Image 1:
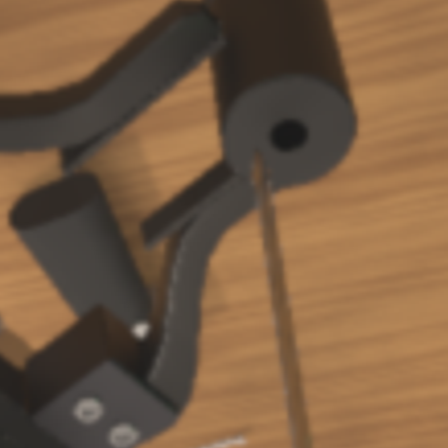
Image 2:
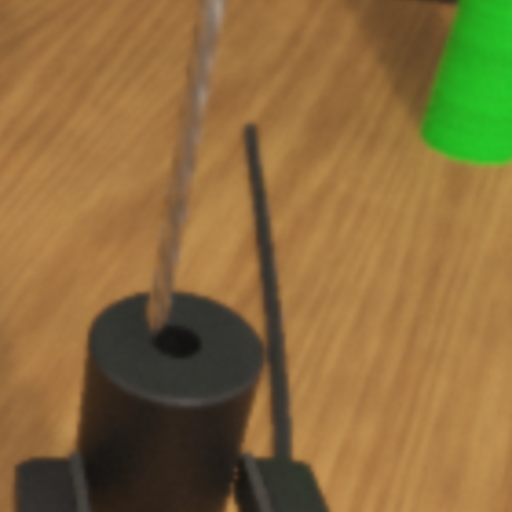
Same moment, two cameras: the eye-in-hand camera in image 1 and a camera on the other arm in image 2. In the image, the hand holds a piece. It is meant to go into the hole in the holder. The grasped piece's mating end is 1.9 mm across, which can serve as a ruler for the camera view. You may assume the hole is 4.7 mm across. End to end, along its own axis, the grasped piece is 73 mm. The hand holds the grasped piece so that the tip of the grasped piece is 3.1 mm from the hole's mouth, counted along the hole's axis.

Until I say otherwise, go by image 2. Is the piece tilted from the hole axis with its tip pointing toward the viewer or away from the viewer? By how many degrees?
0°
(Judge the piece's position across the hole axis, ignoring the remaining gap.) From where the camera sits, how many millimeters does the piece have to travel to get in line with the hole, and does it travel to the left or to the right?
2.1 mm, to the right
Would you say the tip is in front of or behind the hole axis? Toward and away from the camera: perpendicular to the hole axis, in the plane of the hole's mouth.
In front
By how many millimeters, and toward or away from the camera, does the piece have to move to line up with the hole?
3.6 mm away from the camera.
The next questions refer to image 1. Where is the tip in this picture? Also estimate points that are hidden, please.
[257, 149]
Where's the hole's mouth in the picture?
[288, 135]
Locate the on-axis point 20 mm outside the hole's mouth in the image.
[309, 241]
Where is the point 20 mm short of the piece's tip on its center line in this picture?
[273, 259]
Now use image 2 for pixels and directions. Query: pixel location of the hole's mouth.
[176, 341]
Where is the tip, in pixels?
[153, 337]
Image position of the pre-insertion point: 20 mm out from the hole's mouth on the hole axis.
[210, 156]
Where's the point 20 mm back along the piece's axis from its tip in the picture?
[187, 143]
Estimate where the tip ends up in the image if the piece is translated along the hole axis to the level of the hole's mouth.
[149, 362]
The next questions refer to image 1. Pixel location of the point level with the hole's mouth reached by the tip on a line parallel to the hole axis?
[254, 134]
